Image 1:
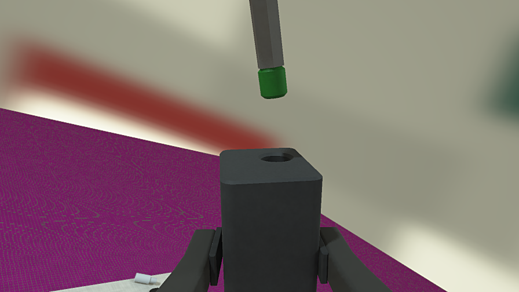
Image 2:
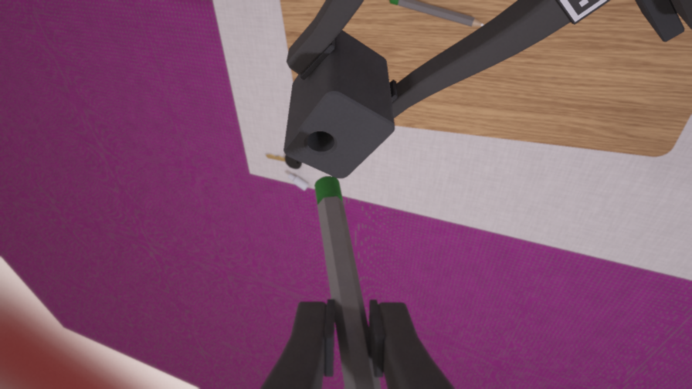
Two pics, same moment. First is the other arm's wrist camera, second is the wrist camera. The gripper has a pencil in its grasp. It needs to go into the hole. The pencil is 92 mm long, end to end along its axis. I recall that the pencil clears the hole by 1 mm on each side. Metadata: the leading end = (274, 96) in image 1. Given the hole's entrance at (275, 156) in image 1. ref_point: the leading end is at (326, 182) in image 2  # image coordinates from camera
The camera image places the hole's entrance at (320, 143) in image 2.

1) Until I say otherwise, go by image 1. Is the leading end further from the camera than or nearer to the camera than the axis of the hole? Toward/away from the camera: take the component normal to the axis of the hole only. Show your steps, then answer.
Image 1: leading end at (274, 96), hole at (275, 156)
Image 2: leading end at (326, 182), hole at (320, 143)
Let g be the gap along the axis, d the offset away from image 1's camera, and s the offset to the right in image 1
s ≈ -0.6 mm
In image 1 it looks 19.0 mm out along the axis: 0.96 g + 0.27 d = 19.0
In image 2 it looks 2.7 mm across the axis (right is positive): -0.65 d - 0.76 s = 2.7
Solving: g = 20.8 mm, d = -3.5 mm
Answer: nearer

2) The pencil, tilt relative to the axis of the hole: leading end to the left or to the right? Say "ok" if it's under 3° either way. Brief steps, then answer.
Leading end at (274, 96)
20 mm back along its center line: (266, 29)
If it were straight, that would be at (275, 29)
The difference has a component of 8.5 px to the left
At about 3.37 px/mm, that's 8.5 / 3.37 = 2.5 mm
Its back end leans asin(2.5 / 20) = 7° that way, so its leading end points to the right
Answer: right

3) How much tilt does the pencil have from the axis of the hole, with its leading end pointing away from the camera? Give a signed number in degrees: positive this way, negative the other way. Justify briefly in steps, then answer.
If it were straight, the pencil would be seen about 86° from end-on
It's seen about 80° from end-on
Its back end leans 86 - 80 = 6° nearer to the camera, so its leading end points further from the camera
Answer: 6
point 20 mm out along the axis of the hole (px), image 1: (276, 98)
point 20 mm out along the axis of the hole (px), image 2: (318, 184)
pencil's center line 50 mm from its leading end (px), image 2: (352, 329)
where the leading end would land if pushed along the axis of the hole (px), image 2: (328, 139)
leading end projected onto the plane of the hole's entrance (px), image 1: (273, 159)

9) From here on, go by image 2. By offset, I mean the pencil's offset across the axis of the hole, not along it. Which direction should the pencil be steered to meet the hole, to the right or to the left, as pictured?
It should be steered to the left.

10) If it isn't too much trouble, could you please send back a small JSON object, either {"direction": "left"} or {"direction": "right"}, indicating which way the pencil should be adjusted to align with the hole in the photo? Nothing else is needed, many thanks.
{"direction": "left"}
